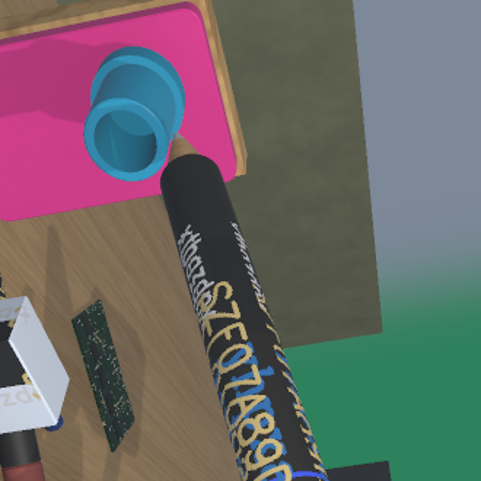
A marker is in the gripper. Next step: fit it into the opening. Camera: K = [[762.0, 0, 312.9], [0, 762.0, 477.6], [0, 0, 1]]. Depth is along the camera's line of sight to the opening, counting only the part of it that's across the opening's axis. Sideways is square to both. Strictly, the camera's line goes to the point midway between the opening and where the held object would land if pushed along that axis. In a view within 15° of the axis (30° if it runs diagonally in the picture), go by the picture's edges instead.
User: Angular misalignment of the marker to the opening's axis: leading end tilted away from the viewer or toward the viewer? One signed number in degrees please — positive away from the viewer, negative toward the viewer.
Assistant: -5
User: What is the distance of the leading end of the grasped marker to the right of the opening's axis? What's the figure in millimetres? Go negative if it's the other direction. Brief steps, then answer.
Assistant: Leading end at (176, 134), opening at (125, 142)
Gap along the axis ≈ 2.4 mm
Pushed straight in, it lands at (177, 130)
Its miss has a component of 47.4 px to the right
Scale that way ≈ 4.33 px/mm
Offset = 47.4 / 4.33 = 10.9 mm
Final answer: 10.9
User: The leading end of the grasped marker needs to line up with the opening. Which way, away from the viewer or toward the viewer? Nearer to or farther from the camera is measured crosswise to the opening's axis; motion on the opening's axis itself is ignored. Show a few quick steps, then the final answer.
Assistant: Leading end at (176, 134), opening at (125, 142)
Gap along the axis ≈ 2.4 mm
Pushed straight in, it lands at (177, 130)
Its miss has a component of 29.2 px toward the viewer
Scale that way ≈ 4.0 px/mm
Offset = 29.2 / 4.0 = 7.3 mm
Final answer: away
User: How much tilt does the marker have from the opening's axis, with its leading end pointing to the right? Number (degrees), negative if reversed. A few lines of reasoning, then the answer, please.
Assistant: Leading end at (176, 134)
50 mm back along its center line: (220, 275)
If it were straight, that would be at (154, 240)
The difference has a component of 74.5 px to the right
At about 5.1 px/mm, that's 74.5 / 5.1 = 14.6 mm
Its rear end leans asin(14.6 / 50) = 17° that way, so its leading end points to the left
Final answer: -17
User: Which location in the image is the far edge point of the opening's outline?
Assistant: (118, 170)
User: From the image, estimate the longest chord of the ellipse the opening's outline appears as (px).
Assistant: 68
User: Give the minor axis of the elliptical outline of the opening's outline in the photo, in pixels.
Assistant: 57
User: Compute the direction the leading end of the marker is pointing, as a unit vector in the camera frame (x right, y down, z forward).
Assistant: [-0.27, -0.81, 0.52]
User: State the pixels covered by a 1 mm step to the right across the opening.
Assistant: 4.4
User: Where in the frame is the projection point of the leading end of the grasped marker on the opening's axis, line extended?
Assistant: (124, 146)
